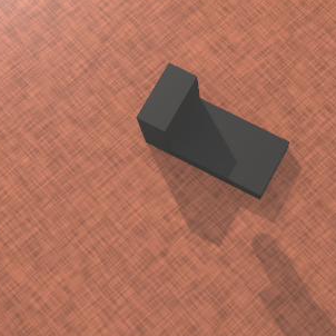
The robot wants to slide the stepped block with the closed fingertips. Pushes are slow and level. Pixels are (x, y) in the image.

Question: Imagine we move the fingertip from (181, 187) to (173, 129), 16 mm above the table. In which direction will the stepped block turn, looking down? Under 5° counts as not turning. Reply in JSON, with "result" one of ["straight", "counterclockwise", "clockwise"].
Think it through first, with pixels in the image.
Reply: In the image, it goes mostly up.
The center of mass is at (198, 128).
The push's line passes left of the center of mass.
Pushing up, left of the center of mass, turns it clockwise.
Answer: {"result": "clockwise"}
